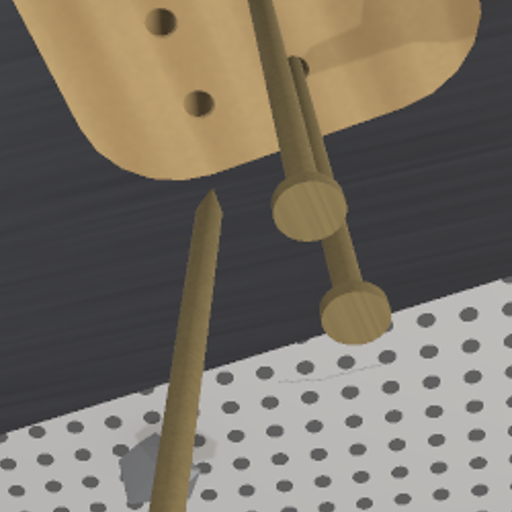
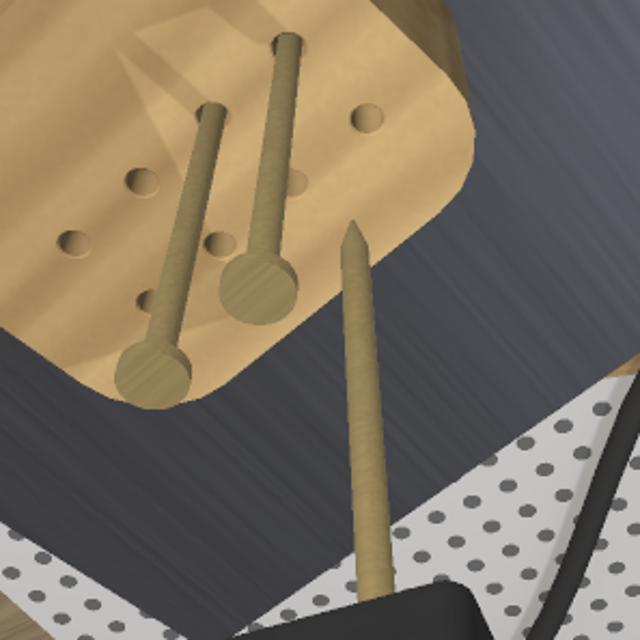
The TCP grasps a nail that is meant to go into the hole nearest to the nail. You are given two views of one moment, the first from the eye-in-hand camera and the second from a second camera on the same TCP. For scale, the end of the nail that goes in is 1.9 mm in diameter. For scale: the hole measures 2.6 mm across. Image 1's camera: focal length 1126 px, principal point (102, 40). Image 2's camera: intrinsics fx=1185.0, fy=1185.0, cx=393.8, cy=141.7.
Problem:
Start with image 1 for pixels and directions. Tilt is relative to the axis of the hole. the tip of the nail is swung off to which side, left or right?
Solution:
right
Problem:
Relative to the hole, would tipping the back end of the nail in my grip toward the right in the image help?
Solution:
Yes
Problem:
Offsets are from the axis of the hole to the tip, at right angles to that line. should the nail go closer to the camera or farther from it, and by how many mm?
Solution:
farther from the camera, 1.0 mm
